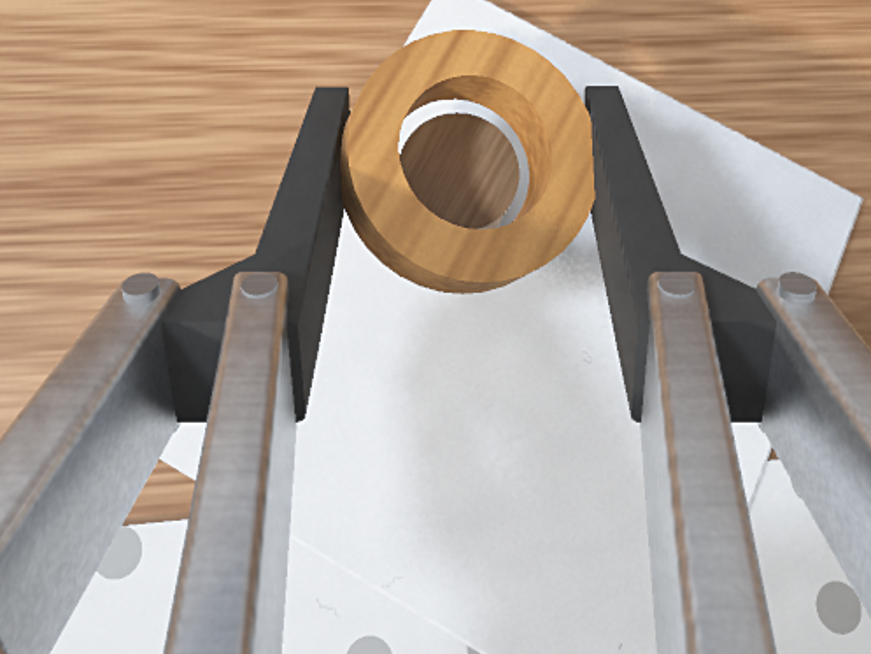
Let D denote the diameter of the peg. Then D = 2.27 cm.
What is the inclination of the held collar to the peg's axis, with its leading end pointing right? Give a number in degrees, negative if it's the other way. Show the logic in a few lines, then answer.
Leading end at [458, 170]
10 mm back along its center line: [472, 155]
If it were straight, that would be at [464, 153]
The difference has a component of 8.2 px right
At about 6.03 px/mm, that's 8.2 / 6.03 = 1.4 mm
Its upper end leans asin(1.4 / 10) = 8° that way, so its leading end points left
So: -8

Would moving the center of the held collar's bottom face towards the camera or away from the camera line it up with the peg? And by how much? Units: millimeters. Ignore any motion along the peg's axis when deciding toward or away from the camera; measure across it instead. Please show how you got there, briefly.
Leading end at [458, 170], peg at [458, 170]
Gap along the axis ≈ 10.5 mm
Pushed straight on, it lands at [452, 185]
Its miss has a component of 16.5 px towards the camera
Scale that way ≈ 5.24 px/mm
Offset = 16.5 / 5.24 = 3.1 mm
So: 3.1 mm away

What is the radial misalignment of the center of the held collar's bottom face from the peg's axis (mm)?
3.1
